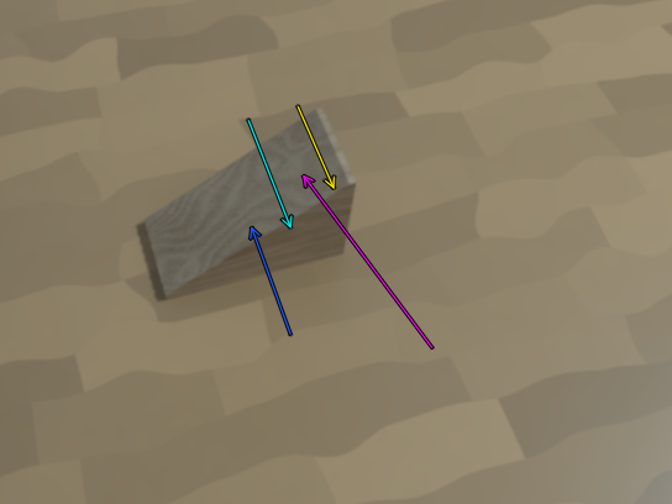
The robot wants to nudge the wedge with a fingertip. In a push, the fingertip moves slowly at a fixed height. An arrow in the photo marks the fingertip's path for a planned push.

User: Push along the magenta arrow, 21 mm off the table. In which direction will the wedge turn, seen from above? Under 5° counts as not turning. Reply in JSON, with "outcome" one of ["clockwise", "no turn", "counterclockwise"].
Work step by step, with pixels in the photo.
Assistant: The push goes from (432, 347) to (303, 176).
In the photo, it goes mostly up.
The center of mass is at (268, 209). Projected to the push's height, it's at (269, 195).
The push's line passes right of the center of mass.
Pushing up, right of the center of mass, turns it counterclockwise.
Answer: {"outcome": "counterclockwise"}
